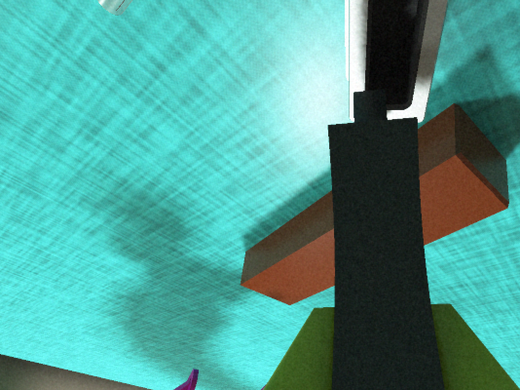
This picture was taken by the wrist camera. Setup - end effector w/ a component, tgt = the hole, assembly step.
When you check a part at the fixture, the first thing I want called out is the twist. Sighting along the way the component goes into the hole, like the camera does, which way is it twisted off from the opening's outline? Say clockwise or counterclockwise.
counterclockwise
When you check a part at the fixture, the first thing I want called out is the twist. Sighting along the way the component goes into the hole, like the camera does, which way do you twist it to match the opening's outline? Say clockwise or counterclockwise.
clockwise
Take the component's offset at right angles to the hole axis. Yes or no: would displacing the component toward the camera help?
Yes
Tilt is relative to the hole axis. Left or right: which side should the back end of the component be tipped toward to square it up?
Left
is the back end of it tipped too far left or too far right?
right
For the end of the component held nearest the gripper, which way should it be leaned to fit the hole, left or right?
left
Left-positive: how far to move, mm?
-5.1 mm
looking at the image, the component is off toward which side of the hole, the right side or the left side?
the left side
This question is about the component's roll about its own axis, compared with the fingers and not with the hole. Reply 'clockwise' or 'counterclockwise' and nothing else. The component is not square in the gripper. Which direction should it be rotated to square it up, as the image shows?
clockwise
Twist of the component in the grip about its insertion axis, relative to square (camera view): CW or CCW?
CCW
